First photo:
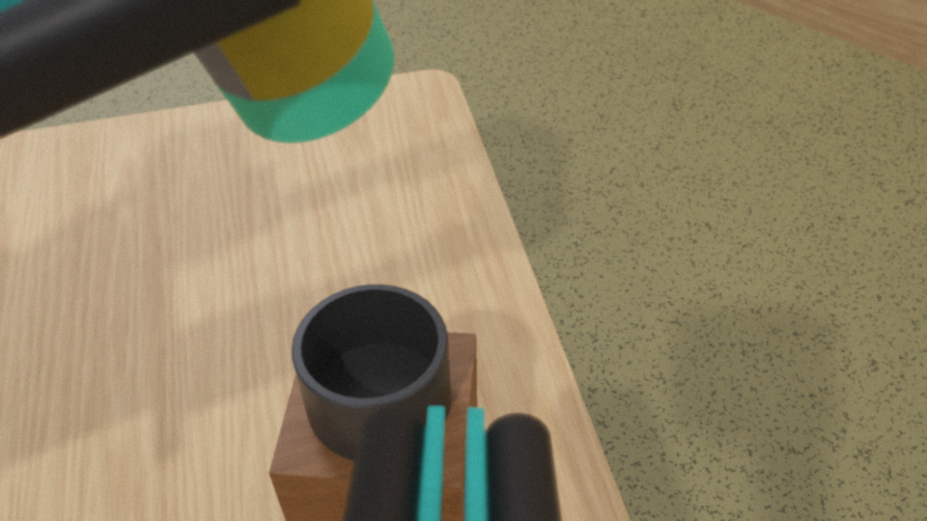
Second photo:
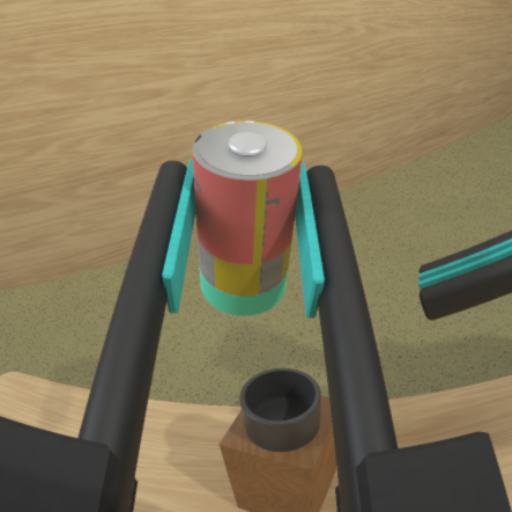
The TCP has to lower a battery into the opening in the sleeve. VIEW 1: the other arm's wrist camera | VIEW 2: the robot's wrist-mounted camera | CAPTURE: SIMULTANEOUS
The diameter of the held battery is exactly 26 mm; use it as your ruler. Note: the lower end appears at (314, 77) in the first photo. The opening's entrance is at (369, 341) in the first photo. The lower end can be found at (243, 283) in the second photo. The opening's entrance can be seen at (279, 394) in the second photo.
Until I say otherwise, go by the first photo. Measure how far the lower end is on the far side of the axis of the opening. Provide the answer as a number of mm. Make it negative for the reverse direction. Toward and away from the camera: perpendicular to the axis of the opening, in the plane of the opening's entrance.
+8
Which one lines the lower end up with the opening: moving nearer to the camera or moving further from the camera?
nearer
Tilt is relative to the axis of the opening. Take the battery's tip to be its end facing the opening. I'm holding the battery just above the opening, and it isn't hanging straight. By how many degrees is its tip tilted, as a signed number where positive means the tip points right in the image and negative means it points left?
15°
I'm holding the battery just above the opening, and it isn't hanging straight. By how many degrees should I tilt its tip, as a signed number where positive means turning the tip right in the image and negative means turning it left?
-15°
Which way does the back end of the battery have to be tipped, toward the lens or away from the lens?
Away from the lens
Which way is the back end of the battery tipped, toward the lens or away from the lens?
Toward the lens
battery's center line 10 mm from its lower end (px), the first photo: (288, 30)
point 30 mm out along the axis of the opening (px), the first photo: (352, 232)
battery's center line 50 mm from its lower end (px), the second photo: (247, 145)
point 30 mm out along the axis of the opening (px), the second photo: (275, 340)
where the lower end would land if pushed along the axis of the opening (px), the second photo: (258, 397)
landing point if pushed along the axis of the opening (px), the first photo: (354, 312)
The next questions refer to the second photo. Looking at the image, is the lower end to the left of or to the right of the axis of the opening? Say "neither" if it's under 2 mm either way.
left
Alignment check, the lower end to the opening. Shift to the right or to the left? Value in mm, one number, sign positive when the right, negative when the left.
+8
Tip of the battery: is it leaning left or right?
Left.
